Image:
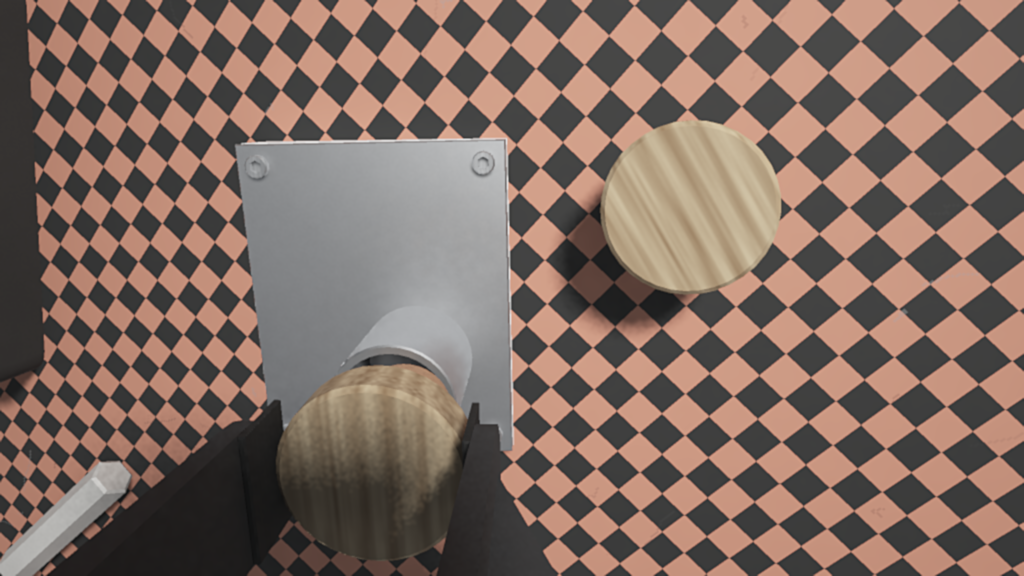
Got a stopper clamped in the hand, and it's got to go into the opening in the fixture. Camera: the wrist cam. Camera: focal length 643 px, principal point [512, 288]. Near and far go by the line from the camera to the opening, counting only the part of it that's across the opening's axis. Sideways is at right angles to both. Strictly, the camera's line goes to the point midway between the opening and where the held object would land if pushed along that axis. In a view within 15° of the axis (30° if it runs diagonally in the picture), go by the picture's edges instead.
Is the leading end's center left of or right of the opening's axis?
Right

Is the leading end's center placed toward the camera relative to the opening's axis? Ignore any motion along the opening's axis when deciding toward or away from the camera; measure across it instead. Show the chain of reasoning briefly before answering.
Leading end at [406, 406], opening at [392, 406]
Gap along the axis ≈ 3.0 mm
Pushed straight in, it lands at [409, 401]
Its miss has a component of 12.4 px toward the camera
Scale that way ≈ 4.05 px/mm
Offset = 12.4 / 4.05 = 3.1 mm
So: Yes
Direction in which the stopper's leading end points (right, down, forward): [0.05, -0.25, 0.97]
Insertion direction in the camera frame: [0.05, -0.25, 0.97]
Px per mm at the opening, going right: 4.5
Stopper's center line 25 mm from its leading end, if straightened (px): [377, 465]
